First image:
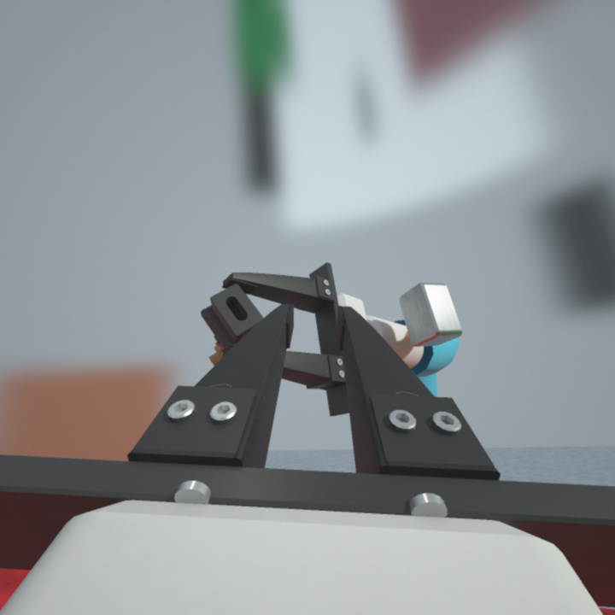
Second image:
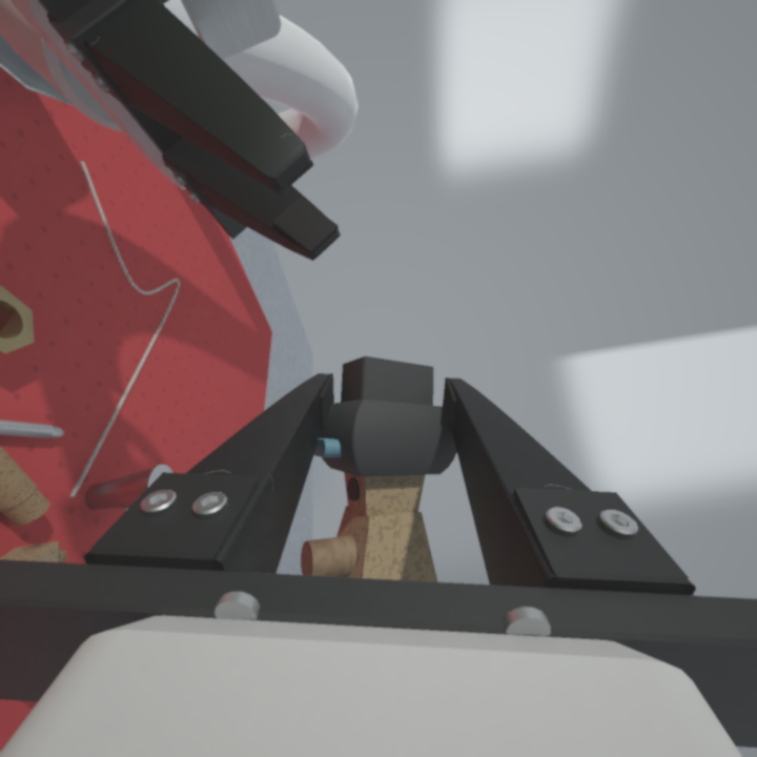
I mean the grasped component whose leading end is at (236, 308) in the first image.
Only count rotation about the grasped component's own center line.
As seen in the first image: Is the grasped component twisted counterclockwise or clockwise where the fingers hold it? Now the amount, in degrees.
counterclockwise, 31°

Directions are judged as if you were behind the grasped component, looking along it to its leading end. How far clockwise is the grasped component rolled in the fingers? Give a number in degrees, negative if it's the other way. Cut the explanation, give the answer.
31

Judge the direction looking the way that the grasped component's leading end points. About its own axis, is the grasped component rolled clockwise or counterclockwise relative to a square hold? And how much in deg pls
clockwise, 31°

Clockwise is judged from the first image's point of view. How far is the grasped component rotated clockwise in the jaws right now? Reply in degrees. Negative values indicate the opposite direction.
-31
